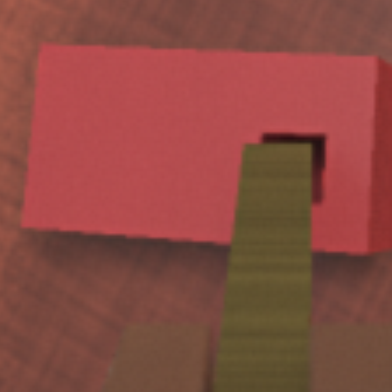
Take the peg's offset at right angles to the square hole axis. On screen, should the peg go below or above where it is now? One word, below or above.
above
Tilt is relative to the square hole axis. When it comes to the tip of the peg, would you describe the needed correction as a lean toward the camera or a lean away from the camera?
Toward
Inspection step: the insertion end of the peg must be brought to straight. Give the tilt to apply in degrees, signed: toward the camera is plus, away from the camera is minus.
16°
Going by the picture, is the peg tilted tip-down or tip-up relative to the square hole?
tip-up
